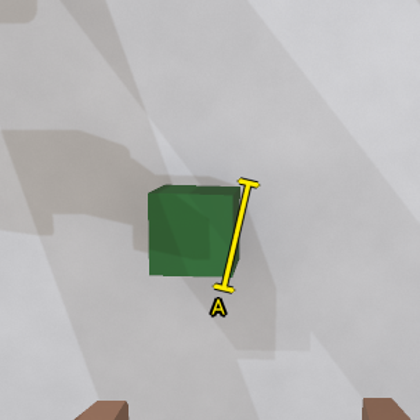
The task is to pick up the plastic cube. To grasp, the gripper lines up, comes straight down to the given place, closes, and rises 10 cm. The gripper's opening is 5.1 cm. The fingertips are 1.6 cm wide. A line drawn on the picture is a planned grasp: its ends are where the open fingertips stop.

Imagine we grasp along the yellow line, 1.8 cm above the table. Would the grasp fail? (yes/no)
no
